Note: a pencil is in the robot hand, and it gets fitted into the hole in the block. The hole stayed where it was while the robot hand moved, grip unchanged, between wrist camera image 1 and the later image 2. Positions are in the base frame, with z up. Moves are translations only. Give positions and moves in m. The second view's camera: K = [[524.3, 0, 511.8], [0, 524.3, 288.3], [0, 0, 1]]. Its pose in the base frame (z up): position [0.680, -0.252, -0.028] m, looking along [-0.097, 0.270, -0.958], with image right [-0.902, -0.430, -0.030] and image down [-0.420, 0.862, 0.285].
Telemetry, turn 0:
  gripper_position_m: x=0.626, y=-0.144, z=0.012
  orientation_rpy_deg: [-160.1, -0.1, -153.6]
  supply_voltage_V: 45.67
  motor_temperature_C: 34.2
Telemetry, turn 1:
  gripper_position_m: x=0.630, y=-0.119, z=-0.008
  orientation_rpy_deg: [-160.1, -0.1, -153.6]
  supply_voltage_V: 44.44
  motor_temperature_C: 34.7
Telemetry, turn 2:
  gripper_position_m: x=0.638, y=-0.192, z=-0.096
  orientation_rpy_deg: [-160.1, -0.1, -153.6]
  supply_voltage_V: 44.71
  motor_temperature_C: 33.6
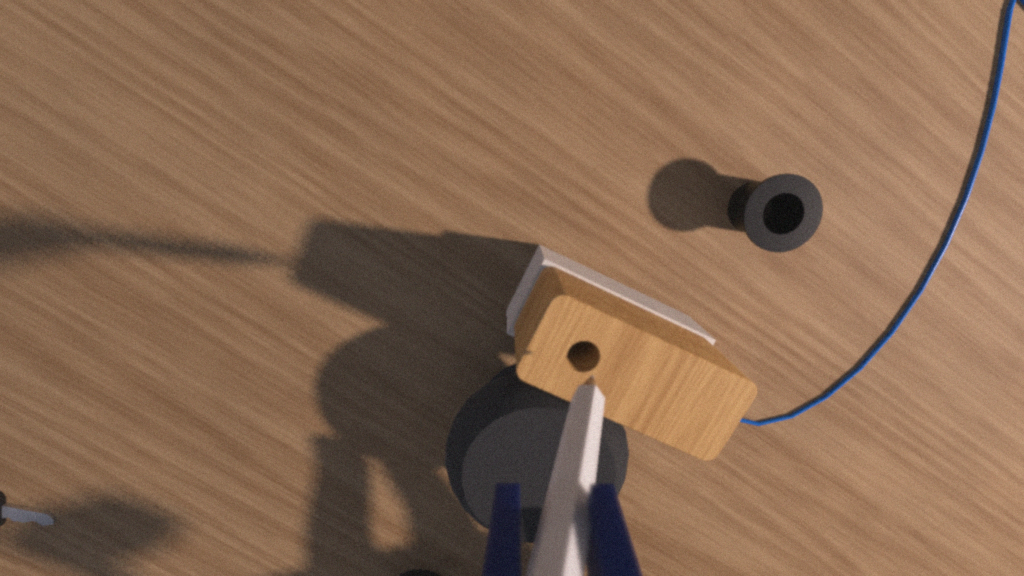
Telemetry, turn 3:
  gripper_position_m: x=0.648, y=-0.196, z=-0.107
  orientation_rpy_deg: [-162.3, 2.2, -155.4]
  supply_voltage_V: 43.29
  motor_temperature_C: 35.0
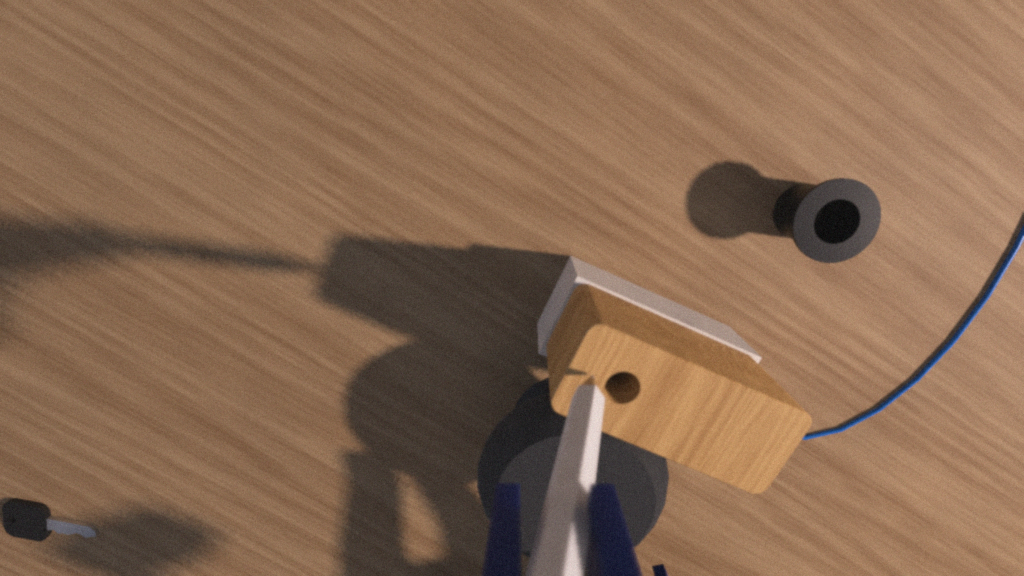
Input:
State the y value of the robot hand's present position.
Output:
-0.196
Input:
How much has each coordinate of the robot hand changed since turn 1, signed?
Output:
x=0.018, y=-0.077, z=-0.099
